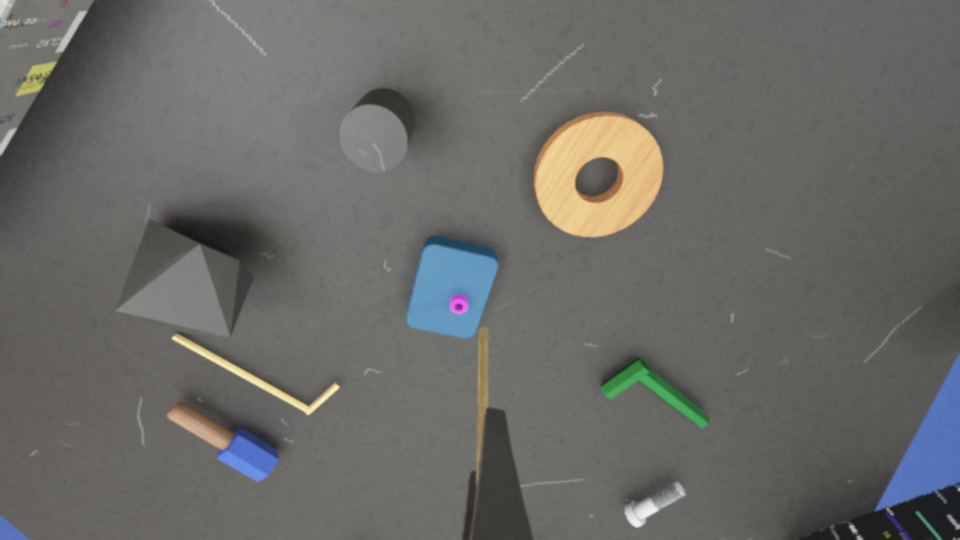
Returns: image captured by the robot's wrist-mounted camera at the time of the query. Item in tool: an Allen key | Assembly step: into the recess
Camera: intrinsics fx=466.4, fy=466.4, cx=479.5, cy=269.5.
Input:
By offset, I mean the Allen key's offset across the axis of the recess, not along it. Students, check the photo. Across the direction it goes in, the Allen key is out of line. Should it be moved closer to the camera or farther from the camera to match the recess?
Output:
Farther
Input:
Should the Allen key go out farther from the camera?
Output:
Yes
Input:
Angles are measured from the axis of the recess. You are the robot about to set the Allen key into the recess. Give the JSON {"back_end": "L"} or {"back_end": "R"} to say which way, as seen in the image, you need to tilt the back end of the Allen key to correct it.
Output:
{"back_end": "R"}
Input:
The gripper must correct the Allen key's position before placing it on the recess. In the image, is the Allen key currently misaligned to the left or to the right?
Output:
To the right
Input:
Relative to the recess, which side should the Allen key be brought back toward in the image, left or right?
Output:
Left
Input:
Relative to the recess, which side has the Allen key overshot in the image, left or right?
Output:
Right
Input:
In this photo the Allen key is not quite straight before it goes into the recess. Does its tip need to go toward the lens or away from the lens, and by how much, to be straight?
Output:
Away from the lens, 9°
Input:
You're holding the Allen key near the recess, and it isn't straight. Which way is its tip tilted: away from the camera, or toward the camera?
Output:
toward
